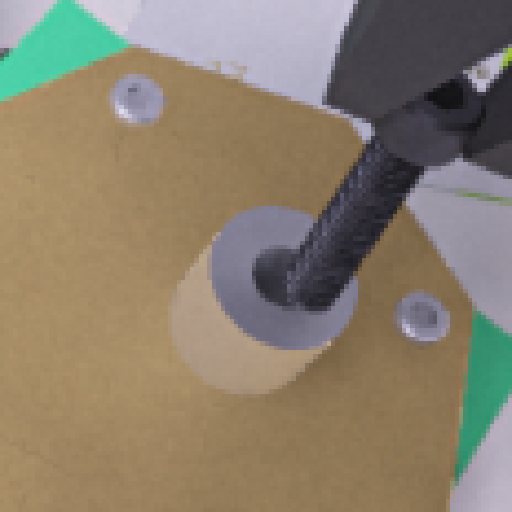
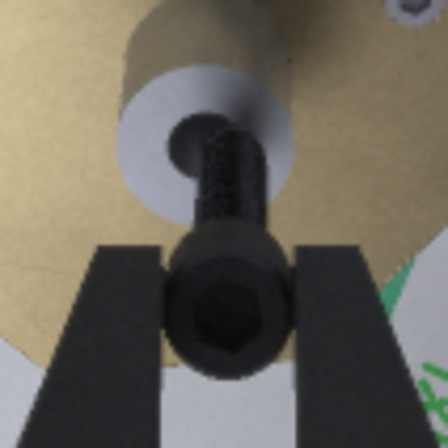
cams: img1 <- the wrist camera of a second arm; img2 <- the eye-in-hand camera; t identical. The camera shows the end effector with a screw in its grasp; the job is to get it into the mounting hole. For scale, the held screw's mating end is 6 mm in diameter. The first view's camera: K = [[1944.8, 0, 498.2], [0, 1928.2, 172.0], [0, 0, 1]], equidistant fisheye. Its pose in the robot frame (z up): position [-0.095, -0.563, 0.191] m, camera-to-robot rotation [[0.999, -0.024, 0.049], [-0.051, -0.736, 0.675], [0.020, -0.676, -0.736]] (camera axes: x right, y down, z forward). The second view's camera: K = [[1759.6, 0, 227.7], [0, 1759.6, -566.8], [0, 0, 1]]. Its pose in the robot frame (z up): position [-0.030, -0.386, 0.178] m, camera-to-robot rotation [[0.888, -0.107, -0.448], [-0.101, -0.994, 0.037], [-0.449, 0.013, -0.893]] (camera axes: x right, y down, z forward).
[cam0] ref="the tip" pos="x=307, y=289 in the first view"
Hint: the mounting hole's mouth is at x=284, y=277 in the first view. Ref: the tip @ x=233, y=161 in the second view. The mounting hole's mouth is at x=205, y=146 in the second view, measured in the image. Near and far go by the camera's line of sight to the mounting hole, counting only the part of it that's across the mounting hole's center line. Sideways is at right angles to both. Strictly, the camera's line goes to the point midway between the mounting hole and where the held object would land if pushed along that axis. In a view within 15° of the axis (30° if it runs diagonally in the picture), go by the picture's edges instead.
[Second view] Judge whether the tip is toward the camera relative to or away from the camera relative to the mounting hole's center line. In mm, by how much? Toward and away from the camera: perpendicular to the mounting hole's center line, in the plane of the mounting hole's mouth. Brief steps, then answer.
The second view: tip at x=233, y=161, mounting hole at x=205, y=146
The first view: tip at x=307, y=289, mounting hole at x=284, y=277
Let g be the gap along the axis, d the offset away from the second view's camera, and s the offset to the right in the second view
s ≈ 2.4 mm
In the second view it looks 1.1 mm out along the axis: 0.55 g + 0.84 d - 0.01 s = 1.1
In the first view it looks 0.6 mm out along the axis: 0.53 g - 0.78 d + 0.34 s = 0.6
Solving: g = 0.8 mm, d = 0.8 mm
Final answer: Away, 0.8 mm
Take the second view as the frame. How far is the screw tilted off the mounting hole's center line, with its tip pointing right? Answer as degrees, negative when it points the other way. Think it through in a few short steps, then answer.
Tip at x=233, y=161
20 mm back along its center line: x=229, y=257
If it were straight, that would be at x=232, y=320
The difference has a component of 3.8 px left
At about 13.32 px/mm, that's 3.8 / 13.32 = 0.3 mm
Its rear end leans asin(0.3 / 20) = 1° that way, so its tip points right
Final answer: 1
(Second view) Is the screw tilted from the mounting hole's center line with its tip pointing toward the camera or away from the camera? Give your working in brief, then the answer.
Tip at x=233, y=161
20 mm back along its center line: x=229, y=257
If it were straight, that would be at x=232, y=320
The difference has a component of 58.0 px toward the camera
At about 11.84 px/mm, that's 58.0 / 11.84 = 4.9 mm
Its rear end leans asin(4.9 / 20) = 14° that way, so its tip points away from the camera
Final answer: Away
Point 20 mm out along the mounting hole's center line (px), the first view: x=362, y=189
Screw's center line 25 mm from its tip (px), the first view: x=417, y=125
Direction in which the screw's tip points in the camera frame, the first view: [-0.46, 0.63, 0.63]
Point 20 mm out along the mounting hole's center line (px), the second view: x=200, y=302
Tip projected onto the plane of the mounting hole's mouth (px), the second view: x=233, y=156
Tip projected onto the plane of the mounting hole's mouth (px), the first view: x=304, y=293
